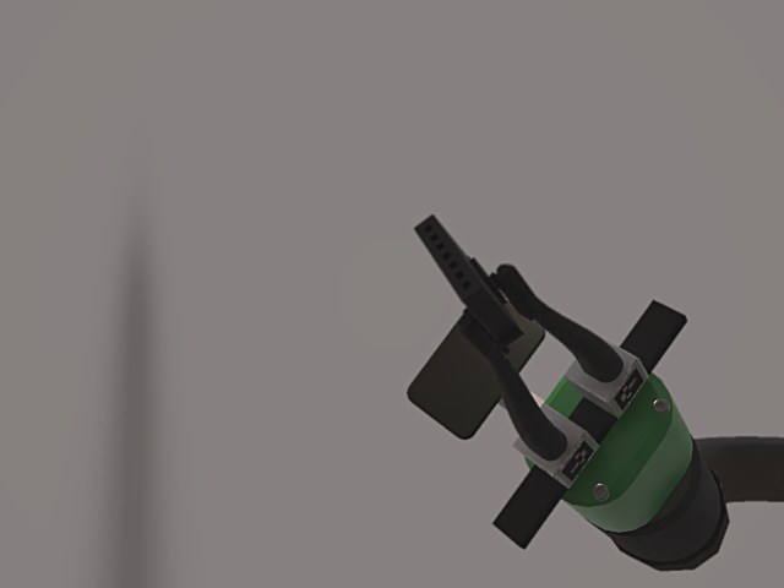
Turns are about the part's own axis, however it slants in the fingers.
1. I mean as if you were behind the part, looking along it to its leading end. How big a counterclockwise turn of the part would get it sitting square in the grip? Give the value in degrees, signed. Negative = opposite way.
-20.9

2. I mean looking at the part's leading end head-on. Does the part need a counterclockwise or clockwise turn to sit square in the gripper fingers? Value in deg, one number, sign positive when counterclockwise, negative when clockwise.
+20.9

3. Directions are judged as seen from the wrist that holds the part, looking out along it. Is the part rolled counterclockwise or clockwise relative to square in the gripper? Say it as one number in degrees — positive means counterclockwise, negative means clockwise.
+20.9

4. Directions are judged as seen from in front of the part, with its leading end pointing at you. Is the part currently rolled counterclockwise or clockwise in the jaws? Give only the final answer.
clockwise
